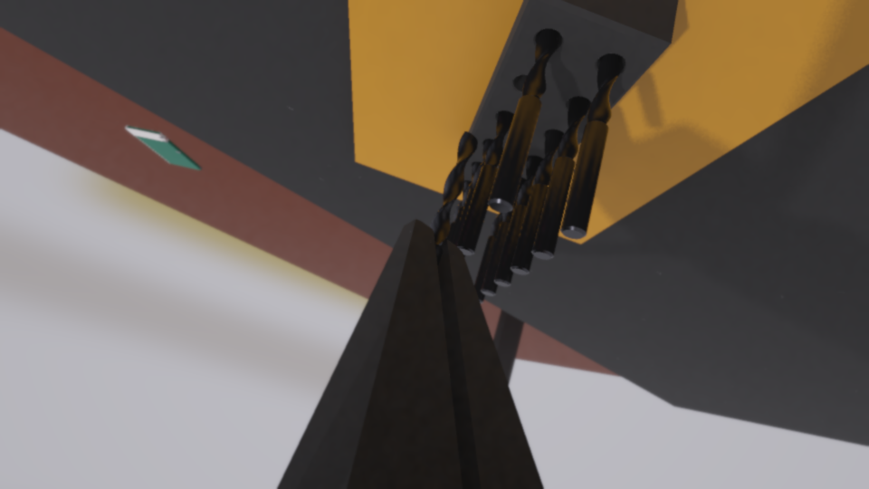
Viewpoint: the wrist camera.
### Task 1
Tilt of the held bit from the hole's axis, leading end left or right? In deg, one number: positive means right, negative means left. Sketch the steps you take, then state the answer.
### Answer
Leading end at (471, 136)
30 mm back along its center line: (442, 221)
If it were straight, that would be at (442, 221)
The difference has a component of 0.0 px left
At about 3.5 px/mm, that's 0.0 / 3.5 = 0.0 mm
Its rear end leans asin(0.0 / 30) = 0° that way
So: 0
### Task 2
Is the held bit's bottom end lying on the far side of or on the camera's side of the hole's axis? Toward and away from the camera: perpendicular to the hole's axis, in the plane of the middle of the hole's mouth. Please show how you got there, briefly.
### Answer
Leading end at (471, 136), hole at (524, 84)
Gap along the axis ≈ 18.9 mm
Pushed straight in, it lands at (487, 89)
Its miss has a component of 15.2 px away from the camera
Scale that way ≈ 2.24 px/mm
Offset = 15.2 / 2.24 = 6.8 mm
So: far side
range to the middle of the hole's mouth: 14.3 cm
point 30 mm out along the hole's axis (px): (499, 166)
